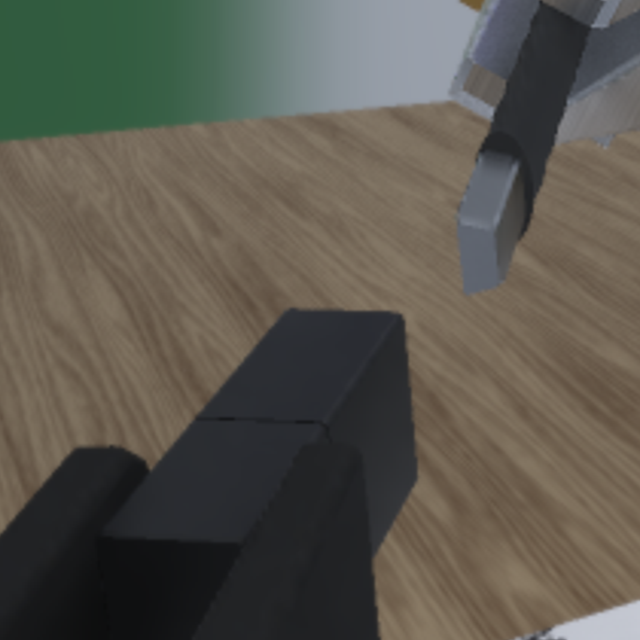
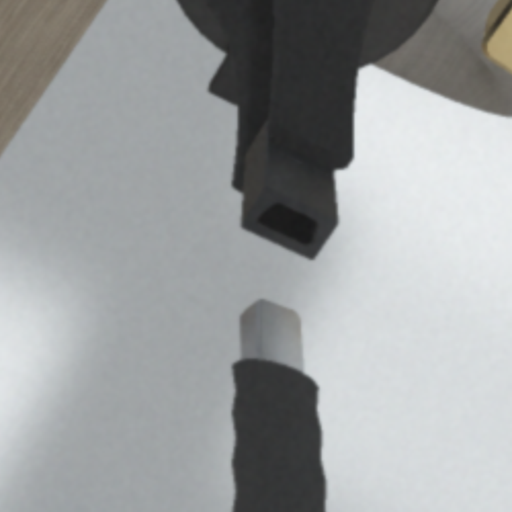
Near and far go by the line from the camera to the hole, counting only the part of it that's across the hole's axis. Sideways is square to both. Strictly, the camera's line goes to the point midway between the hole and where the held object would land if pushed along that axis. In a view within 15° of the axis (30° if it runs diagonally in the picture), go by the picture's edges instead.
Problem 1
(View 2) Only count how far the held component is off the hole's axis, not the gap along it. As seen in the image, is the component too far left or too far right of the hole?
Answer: Too far left

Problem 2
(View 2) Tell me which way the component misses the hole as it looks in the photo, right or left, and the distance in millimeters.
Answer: Left, 2 millimeters

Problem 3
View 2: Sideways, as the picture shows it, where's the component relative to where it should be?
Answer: Too far left

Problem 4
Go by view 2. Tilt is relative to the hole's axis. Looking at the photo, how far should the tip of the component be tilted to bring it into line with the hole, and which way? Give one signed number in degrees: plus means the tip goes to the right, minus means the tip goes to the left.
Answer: 2.2°

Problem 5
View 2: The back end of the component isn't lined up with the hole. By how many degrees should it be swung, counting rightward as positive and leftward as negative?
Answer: -2.2°

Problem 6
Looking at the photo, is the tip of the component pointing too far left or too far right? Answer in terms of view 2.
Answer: It's pointing too far left.

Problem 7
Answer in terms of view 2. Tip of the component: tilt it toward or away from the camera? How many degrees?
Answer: Away, 7.6°

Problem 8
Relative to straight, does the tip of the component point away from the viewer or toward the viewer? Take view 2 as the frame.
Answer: toward

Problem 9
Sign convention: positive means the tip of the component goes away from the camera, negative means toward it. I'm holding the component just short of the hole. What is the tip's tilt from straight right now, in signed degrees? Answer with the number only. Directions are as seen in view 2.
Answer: -7.6

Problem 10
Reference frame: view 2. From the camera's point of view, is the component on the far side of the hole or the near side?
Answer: The near side

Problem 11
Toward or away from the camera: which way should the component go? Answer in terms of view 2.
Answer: Away from the camera
